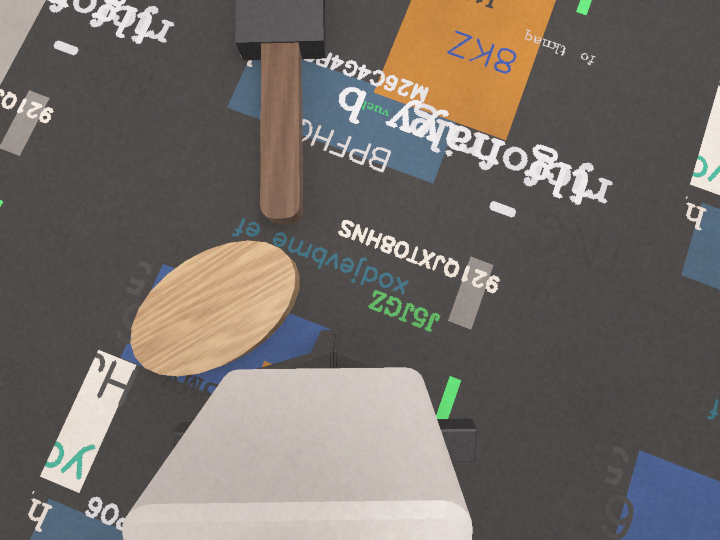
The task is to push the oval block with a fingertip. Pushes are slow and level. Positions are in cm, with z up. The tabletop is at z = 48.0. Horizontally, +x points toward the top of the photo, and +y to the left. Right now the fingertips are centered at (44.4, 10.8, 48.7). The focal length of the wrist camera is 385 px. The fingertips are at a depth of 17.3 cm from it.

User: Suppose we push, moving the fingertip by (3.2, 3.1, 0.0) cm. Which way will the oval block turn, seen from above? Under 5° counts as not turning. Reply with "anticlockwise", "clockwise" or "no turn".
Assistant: anticlockwise

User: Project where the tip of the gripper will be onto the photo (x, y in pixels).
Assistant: (270, 282)

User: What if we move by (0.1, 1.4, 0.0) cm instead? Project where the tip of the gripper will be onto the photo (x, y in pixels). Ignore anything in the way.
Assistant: (306, 353)

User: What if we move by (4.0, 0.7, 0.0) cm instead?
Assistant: (322, 266)

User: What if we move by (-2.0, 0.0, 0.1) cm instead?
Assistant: (337, 400)

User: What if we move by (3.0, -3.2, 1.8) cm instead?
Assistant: (412, 285)
